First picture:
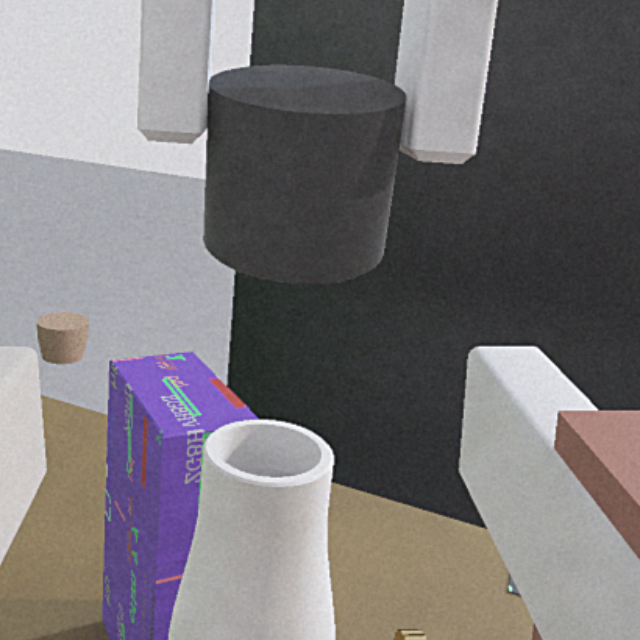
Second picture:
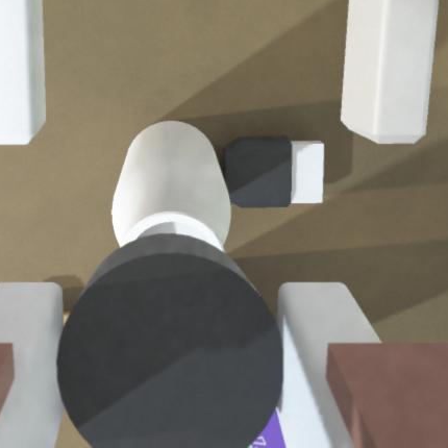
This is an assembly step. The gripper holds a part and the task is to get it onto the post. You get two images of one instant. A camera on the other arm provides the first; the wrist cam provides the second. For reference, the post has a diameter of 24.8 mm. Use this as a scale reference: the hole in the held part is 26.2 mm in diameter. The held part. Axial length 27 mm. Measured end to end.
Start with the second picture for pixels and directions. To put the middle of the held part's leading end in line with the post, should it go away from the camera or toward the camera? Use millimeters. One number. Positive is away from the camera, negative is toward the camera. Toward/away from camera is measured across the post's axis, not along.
4
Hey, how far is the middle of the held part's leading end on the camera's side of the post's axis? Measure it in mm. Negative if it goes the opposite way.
4
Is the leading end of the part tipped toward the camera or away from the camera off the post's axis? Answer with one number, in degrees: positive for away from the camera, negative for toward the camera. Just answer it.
11
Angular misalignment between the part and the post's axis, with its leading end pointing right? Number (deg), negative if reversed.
-1
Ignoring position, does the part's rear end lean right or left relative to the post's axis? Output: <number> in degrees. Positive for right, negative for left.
1
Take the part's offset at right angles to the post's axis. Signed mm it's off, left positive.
1 mm
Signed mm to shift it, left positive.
-1 mm
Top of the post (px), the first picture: (268, 448)
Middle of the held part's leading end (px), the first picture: (293, 242)
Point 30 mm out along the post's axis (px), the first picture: (281, 299)
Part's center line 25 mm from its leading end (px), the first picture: (306, 98)
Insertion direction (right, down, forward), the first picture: [-0.07, 0.96, 0.26]
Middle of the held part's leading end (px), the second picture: (168, 322)
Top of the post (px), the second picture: (171, 264)
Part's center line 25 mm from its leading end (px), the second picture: (170, 362)
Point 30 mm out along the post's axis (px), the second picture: (172, 317)
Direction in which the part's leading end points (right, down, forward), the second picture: [-0.02, -0.06, 1.00]
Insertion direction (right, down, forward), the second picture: [0.00, -0.25, 0.97]
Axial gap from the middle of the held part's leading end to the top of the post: 42 mm
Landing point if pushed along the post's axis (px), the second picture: (168, 247)
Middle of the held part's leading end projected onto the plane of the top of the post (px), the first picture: (273, 460)
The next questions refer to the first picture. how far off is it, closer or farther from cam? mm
closer, 4 mm
